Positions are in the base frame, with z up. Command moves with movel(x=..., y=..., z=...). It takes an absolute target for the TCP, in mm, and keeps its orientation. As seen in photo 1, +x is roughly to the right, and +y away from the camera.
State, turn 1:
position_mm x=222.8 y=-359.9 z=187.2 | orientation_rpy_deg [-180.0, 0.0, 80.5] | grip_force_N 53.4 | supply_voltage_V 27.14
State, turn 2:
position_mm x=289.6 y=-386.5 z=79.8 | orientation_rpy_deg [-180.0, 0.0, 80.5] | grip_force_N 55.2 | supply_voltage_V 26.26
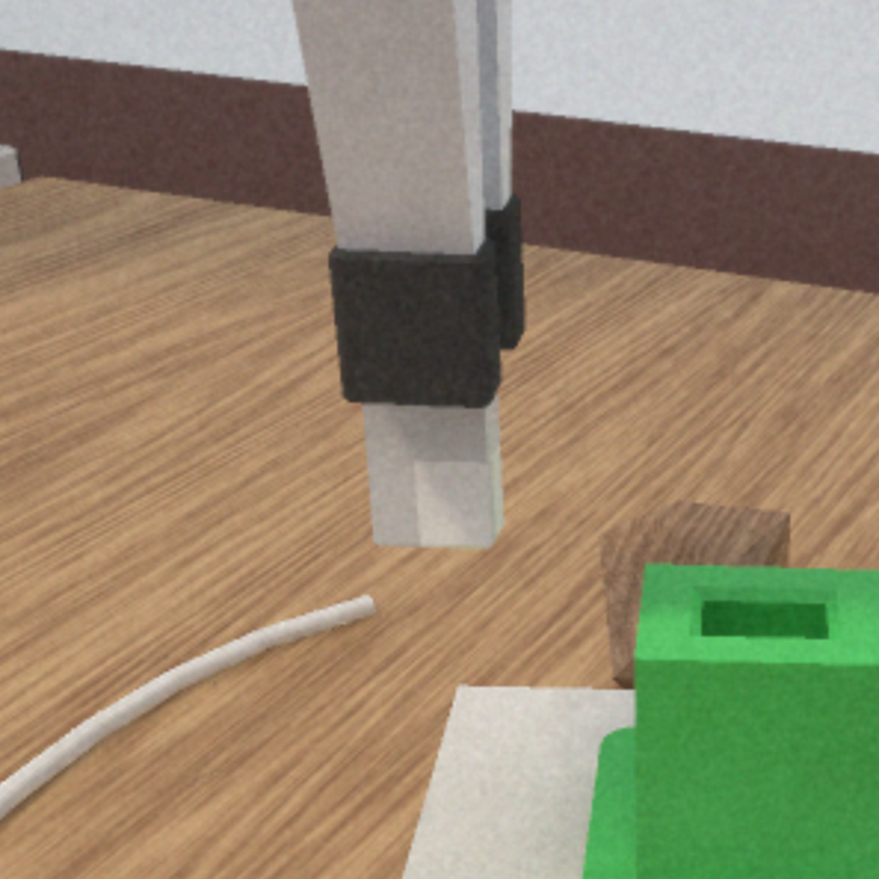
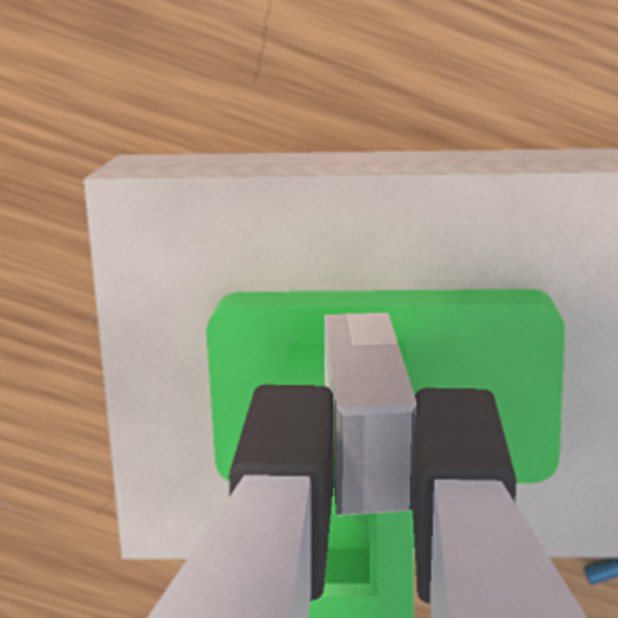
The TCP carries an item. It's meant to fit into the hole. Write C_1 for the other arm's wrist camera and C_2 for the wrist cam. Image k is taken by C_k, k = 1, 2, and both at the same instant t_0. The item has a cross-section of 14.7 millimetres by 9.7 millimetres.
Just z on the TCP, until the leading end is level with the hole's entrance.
movel(x=289.6, y=-386.5, z=72.7)

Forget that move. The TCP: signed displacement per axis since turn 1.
x=66.8 y=-26.6 z=-107.4

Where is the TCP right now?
x=289.6 y=-386.5 z=79.8
